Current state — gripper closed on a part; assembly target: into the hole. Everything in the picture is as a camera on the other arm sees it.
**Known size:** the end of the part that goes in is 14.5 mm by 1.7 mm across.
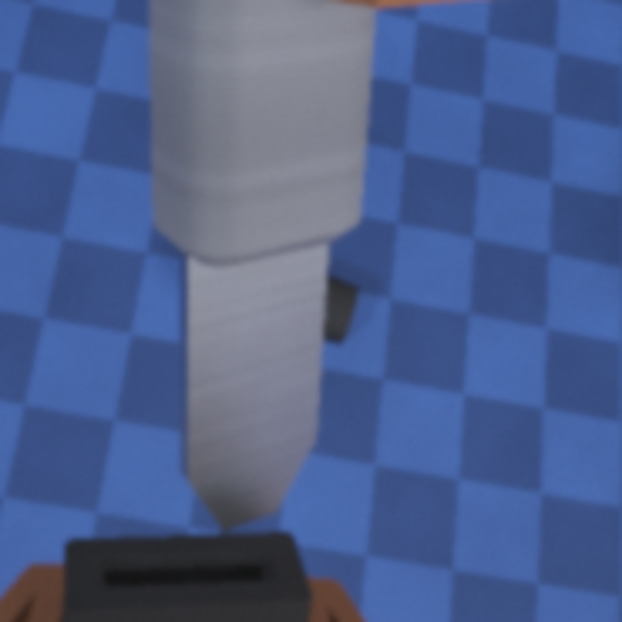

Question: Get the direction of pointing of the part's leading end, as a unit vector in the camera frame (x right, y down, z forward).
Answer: [-0.03, 0.91, 0.41]

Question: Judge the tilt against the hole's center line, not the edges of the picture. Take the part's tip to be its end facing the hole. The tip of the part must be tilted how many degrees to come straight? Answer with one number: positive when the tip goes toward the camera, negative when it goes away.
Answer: +4°

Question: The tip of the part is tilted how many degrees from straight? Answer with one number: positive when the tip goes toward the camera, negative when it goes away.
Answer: -4°

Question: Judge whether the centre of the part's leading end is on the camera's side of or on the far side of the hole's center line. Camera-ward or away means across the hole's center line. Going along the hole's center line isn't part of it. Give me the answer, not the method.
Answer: far side

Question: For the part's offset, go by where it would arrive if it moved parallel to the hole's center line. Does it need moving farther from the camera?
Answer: No.

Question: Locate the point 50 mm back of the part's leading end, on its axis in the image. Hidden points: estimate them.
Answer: [262, 39]

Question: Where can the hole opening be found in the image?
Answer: [186, 568]

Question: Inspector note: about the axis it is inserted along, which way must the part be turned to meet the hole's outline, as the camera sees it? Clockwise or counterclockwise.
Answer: clockwise

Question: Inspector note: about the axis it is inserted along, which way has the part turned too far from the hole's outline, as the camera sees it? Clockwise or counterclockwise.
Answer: counterclockwise

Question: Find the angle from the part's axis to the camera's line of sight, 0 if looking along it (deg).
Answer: 49 deg

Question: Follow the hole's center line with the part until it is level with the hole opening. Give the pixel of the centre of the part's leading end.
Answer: [247, 523]

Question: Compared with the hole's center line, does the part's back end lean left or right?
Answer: left

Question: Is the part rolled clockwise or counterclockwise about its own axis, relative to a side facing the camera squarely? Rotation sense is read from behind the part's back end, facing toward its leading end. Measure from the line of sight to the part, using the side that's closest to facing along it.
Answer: counterclockwise

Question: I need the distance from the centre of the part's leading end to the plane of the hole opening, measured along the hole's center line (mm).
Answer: 0.4 mm

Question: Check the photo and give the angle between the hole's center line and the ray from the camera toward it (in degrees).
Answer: 51 deg
